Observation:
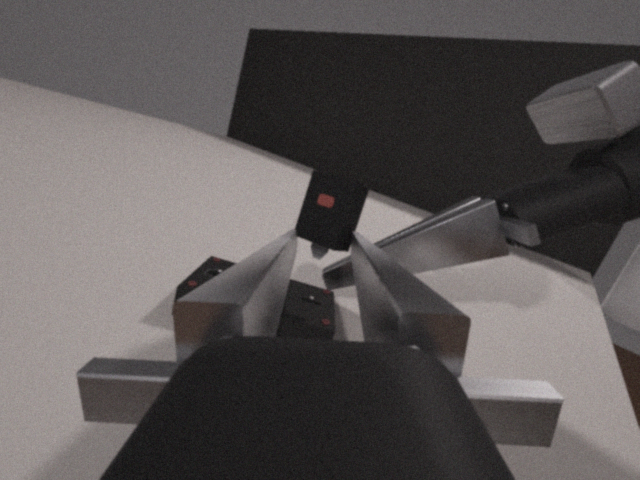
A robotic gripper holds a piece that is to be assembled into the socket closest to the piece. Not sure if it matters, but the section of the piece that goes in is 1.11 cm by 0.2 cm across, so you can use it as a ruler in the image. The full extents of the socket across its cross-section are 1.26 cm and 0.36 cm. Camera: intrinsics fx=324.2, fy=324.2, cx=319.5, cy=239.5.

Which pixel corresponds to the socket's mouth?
x=311, y=301
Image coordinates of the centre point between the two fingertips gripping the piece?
x=324, y=241
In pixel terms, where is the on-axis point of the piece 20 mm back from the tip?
x=327, y=225
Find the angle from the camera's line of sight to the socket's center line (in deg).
64
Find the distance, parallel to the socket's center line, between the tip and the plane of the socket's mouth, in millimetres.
26.2 mm
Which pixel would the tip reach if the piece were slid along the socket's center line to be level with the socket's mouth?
x=303, y=299
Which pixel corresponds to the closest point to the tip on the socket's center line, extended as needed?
x=324, y=261
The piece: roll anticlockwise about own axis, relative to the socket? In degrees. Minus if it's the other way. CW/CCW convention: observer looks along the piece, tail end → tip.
-30
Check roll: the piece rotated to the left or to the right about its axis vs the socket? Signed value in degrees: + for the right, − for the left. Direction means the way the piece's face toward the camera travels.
-30
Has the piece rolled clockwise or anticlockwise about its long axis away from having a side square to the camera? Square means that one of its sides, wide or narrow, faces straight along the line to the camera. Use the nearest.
clockwise
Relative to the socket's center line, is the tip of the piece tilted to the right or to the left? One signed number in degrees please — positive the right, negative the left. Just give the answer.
0
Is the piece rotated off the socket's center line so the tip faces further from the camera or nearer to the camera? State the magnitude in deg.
10 deg nearer
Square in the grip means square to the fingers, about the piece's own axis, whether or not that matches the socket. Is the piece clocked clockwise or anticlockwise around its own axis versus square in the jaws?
clockwise
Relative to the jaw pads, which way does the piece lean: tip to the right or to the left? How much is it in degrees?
15 deg left
